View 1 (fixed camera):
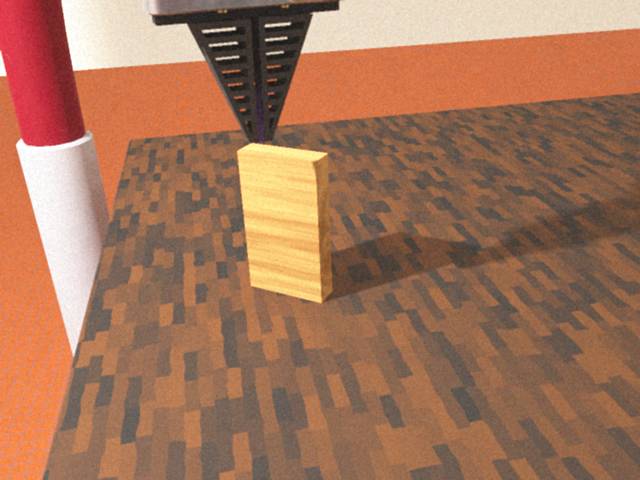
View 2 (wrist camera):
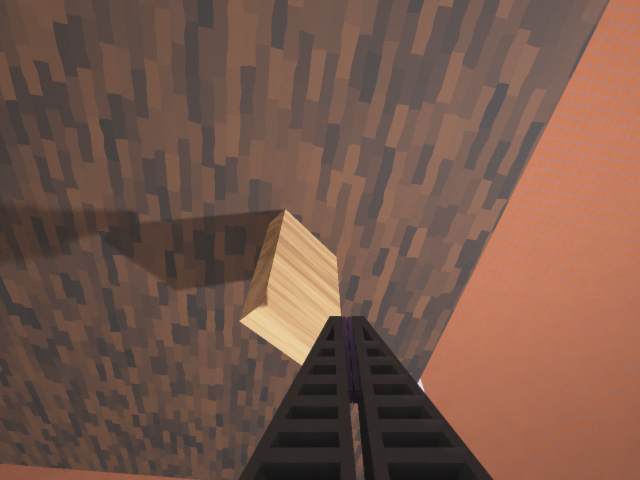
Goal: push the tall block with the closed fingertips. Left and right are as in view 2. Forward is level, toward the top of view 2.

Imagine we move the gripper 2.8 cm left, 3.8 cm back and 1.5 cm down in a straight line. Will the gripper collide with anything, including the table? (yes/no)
no
